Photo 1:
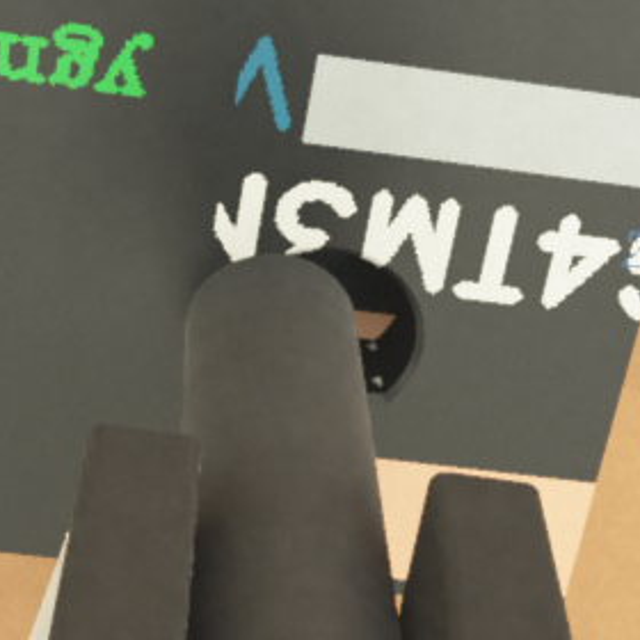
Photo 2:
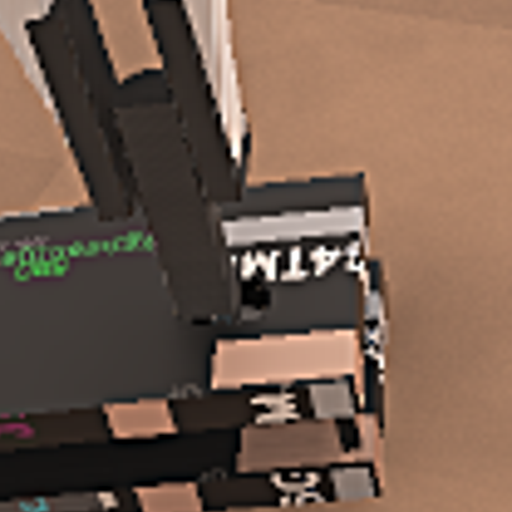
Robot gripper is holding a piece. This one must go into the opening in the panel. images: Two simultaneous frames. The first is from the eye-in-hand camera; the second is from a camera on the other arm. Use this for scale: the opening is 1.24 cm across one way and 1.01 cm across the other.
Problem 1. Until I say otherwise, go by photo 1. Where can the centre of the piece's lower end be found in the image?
[270, 329]
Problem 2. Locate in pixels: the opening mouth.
[321, 339]
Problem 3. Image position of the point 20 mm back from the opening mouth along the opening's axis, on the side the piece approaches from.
[342, 533]
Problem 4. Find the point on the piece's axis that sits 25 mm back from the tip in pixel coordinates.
[284, 584]
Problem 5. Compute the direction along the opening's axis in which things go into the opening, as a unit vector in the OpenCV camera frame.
[-0.04, -0.39, 0.92]
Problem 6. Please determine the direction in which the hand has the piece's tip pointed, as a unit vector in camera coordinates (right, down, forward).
[-0.04, -0.39, 0.92]
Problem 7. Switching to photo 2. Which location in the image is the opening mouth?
[229, 303]
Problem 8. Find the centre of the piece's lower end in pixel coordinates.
[208, 303]
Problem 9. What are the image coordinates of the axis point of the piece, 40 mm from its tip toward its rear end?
[150, 105]
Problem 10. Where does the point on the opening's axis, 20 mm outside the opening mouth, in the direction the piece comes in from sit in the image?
[202, 208]
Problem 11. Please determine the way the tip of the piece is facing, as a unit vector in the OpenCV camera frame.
[0.06, 0.59, 0.81]
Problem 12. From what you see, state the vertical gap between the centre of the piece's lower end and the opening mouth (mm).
0.1 mm
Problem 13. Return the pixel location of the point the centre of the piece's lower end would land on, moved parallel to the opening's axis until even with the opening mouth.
[208, 303]
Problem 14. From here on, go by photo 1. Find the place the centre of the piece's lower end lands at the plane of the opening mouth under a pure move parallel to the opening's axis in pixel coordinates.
[270, 327]
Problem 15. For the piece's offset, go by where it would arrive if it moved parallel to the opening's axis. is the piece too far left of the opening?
yes
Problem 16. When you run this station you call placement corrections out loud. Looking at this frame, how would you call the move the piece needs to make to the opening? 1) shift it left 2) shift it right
2
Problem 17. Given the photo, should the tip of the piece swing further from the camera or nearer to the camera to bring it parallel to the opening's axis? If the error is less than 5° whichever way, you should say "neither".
neither
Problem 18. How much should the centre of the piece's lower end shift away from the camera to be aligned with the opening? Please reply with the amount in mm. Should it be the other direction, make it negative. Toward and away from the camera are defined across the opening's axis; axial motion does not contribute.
1.1
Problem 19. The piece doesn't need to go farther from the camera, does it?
Yes, it does.
